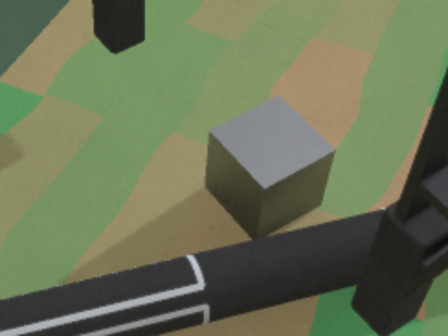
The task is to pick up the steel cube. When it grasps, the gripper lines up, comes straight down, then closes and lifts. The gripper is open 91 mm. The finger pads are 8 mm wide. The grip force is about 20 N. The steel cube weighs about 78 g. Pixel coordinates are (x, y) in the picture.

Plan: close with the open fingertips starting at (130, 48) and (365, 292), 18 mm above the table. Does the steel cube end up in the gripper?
Yes.
